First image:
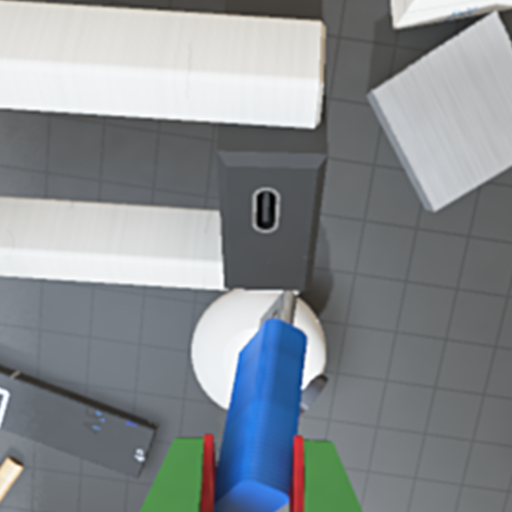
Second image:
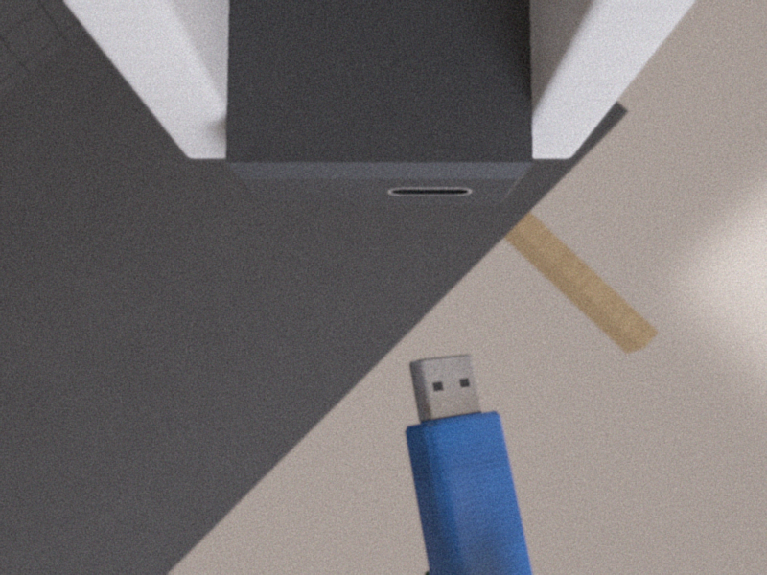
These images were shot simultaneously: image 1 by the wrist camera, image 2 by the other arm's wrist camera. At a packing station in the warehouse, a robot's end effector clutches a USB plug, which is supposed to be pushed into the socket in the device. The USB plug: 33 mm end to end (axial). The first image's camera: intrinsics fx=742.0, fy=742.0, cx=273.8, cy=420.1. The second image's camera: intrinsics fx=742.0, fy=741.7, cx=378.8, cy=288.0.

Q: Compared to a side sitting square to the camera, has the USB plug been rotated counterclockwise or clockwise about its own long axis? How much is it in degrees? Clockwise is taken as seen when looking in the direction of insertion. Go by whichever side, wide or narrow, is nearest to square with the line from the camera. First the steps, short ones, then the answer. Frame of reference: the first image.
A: Across its leading end, its midline runs from (270, 304) to (285, 311)
Square to the camera, that would run from (269, 306) to (286, 309)
So it's rolled about 24° clockwise
Answer: clockwise, 24°
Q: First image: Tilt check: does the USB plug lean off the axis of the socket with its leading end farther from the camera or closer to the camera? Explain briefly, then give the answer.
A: If it were straight, the USB plug would be seen about 55° from end-on
It's seen about 45° from end-on
Its tail end leans 55 - 45 = 10° closer to the camera, so its leading end points farther from the camera
Answer: farther
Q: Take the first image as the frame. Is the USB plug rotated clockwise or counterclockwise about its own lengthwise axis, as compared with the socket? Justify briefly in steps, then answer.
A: Across its leading end, its midline runs from (270, 304) to (285, 311)
Matched to the socket, that would run from (269, 307) to (286, 309)
So it's rolled about 28° clockwise
Answer: clockwise
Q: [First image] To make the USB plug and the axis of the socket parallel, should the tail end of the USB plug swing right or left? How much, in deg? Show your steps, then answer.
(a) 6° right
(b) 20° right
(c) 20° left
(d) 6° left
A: Leading end at (278, 308)
30 mm back along its center line: (251, 486)
If it were straight, that would be at (277, 505)
The difference has a component of 26.0 px left
At about 8.14 px/mm, that's 26.0 / 8.14 = 3.2 mm
Its tail end leans asin(3.2 / 30) = 6° that way, so its leading end points right
Answer: a
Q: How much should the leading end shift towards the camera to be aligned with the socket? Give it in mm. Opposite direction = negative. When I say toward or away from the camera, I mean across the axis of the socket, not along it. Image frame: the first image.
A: -1.2
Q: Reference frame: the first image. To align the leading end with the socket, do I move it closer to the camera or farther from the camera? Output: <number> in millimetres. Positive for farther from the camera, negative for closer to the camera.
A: 1.2
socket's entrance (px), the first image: (265, 210)
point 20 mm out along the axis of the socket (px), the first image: (264, 317)
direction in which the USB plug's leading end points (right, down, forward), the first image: [0.11, -0.80, 0.59]
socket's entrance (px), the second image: (429, 191)
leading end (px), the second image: (440, 357)
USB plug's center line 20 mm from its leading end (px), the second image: (473, 535)
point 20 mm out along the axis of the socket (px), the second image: (431, 364)
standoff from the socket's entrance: 19.3 mm
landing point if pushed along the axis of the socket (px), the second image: (439, 195)
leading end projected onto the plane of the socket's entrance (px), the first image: (278, 205)
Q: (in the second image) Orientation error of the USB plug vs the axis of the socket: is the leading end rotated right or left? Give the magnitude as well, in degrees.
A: left, 10°
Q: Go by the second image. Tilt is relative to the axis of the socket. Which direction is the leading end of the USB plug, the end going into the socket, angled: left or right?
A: left
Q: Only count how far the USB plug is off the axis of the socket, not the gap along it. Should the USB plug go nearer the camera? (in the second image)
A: Yes
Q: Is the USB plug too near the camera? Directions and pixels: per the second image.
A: No
